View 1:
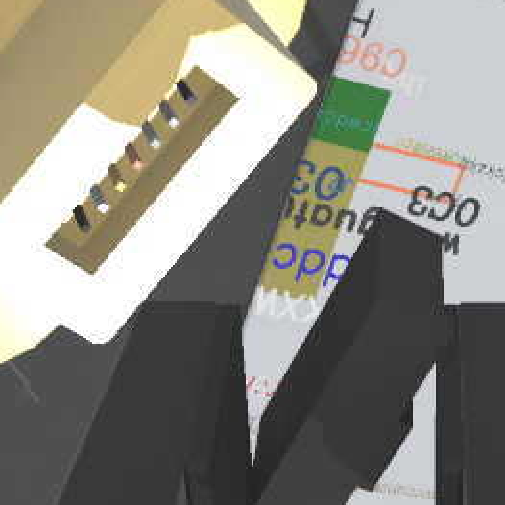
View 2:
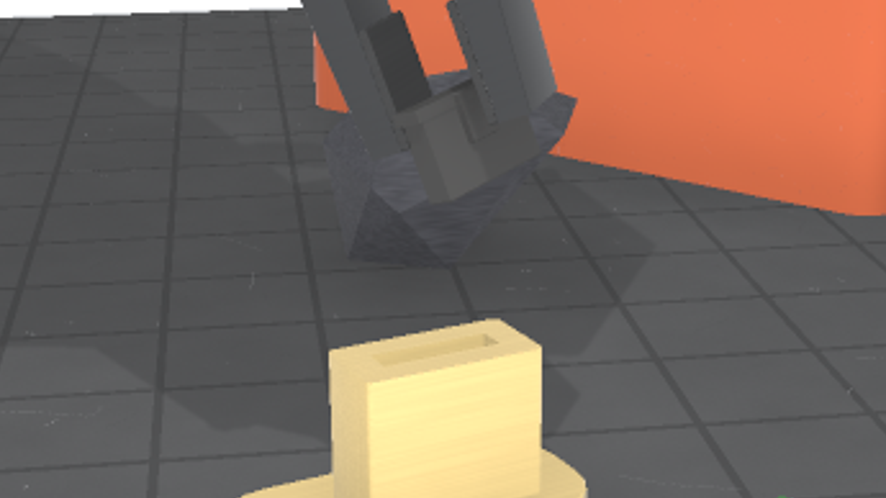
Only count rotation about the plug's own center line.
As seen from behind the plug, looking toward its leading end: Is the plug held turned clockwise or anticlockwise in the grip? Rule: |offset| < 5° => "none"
Clockwise
